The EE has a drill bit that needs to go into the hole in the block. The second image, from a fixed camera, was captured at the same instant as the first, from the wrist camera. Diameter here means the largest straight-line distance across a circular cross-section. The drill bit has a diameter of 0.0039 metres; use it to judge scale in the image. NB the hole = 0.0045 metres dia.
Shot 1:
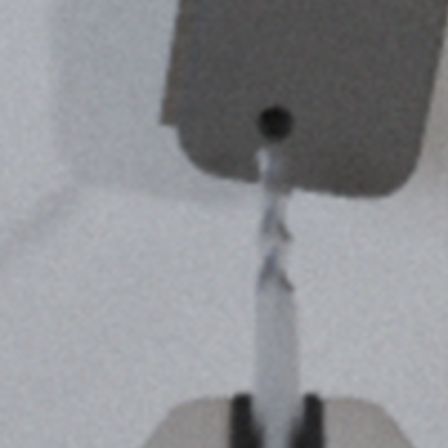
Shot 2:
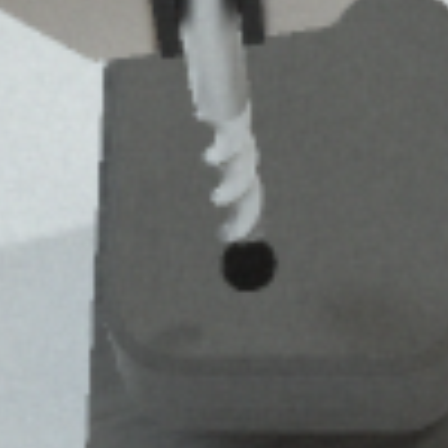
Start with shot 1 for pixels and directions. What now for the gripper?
It's lined up and straight, so guide it straight in.
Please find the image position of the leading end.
[275, 155]
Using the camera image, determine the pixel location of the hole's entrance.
[275, 123]
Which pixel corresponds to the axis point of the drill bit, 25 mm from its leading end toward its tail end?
[276, 266]
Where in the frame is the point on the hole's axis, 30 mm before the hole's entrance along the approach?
[277, 246]
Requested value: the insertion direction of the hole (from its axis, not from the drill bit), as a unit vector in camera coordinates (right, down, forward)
[0.00, -0.22, 0.98]
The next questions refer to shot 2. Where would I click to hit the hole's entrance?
[248, 264]
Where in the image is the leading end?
[242, 232]
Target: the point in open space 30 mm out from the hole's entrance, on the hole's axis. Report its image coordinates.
[230, 146]
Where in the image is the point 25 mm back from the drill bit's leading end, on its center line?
[226, 130]
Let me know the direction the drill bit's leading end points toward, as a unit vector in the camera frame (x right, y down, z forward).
[-0.02, 0.43, 0.90]
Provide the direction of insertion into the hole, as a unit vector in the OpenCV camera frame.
[-0.02, 0.43, 0.90]
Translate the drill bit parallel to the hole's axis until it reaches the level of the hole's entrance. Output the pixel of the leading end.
[247, 264]
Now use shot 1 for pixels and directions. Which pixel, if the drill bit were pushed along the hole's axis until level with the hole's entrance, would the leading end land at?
[274, 123]
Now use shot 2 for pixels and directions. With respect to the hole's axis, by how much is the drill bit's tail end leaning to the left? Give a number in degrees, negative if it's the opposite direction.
0
